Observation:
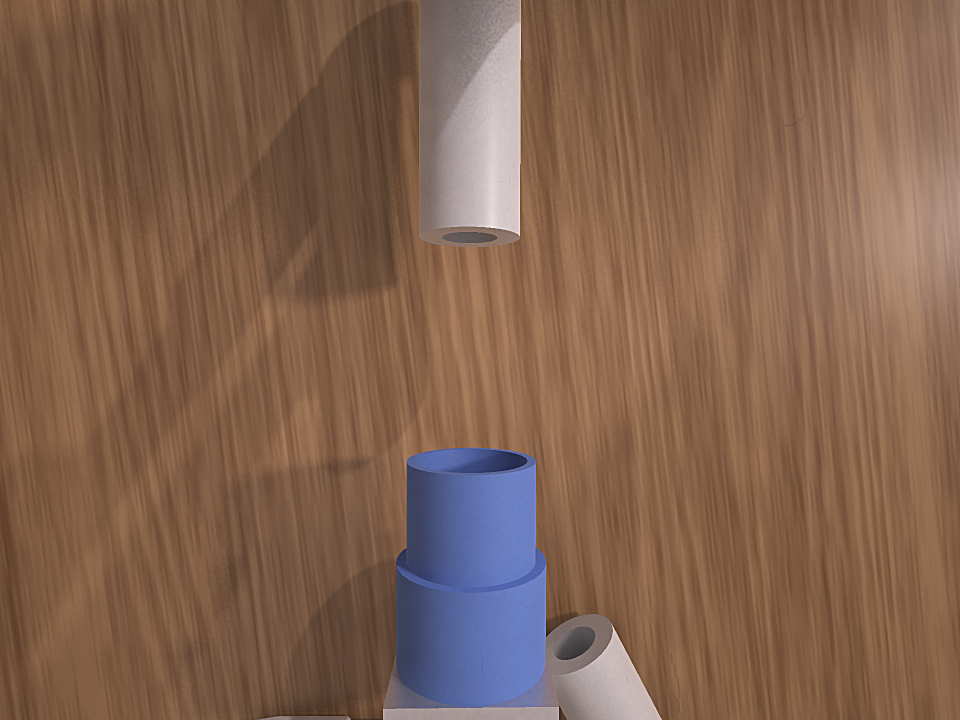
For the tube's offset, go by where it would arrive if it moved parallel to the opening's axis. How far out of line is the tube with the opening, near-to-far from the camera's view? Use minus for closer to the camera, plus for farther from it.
+7 mm
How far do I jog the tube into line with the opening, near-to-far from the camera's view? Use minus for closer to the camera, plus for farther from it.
-7 mm
